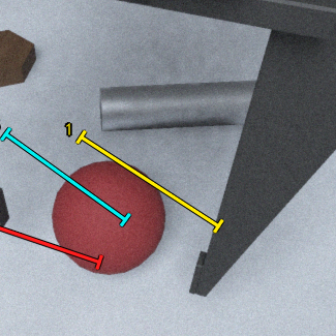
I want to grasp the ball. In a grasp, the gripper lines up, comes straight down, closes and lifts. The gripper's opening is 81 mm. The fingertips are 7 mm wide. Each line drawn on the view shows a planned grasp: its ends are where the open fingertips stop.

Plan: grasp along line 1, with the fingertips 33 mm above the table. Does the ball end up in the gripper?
No
